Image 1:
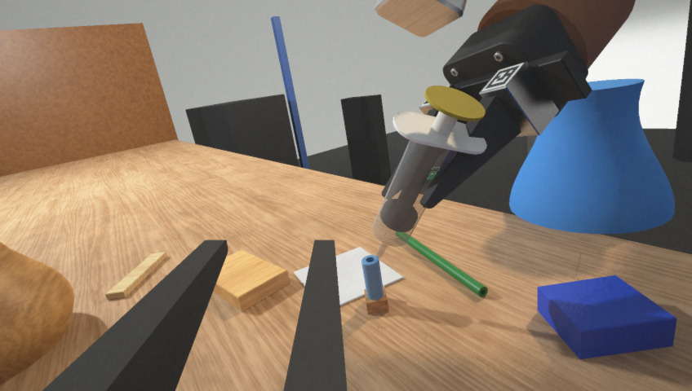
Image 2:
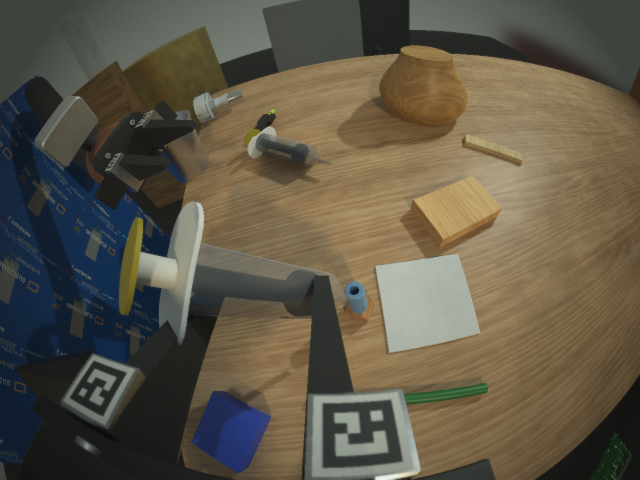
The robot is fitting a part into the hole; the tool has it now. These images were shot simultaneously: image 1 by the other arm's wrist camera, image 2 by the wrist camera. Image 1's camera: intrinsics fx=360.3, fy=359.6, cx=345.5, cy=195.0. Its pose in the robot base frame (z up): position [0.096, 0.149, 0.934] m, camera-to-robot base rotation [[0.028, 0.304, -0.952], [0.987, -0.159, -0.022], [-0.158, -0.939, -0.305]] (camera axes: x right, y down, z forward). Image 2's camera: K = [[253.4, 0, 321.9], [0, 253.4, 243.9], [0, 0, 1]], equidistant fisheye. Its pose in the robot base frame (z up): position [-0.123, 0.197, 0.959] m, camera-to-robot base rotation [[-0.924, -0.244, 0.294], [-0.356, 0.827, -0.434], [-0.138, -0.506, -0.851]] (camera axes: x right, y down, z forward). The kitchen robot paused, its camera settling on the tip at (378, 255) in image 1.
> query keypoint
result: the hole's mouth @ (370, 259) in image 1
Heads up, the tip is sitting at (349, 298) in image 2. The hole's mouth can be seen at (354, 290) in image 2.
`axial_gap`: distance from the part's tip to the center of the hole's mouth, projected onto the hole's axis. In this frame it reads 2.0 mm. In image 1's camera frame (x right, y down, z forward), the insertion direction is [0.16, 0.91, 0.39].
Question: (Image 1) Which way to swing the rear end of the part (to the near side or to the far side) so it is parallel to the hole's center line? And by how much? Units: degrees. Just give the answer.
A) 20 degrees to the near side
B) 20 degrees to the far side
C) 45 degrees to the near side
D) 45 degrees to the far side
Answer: B
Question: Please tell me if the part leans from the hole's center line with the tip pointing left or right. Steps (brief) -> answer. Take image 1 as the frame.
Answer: Tip at (378, 255)
50 mm back along its center line: (407, 198)
If it were straight, that would be at (368, 181)
The difference has a component of 34.9 px right
At about 1.84 px/mm, that's 34.9 / 1.84 = 19.0 mm
Its rear end leans asin(19.0 / 50) = 22° that way, so its tip points left
Answer: left
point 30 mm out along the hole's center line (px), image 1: (363, 217)
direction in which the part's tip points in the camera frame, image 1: [-0.24, 0.72, 0.65]
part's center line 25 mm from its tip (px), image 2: (320, 295)
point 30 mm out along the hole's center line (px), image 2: (346, 265)
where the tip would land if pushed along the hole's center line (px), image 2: (350, 299)
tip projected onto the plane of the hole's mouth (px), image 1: (379, 258)
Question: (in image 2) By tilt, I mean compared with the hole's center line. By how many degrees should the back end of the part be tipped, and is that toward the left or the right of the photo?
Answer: 29°, toward the right.
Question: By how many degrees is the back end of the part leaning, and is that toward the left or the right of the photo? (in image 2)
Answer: 29°, toward the left.
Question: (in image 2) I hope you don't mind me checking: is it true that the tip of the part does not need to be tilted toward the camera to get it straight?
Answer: No
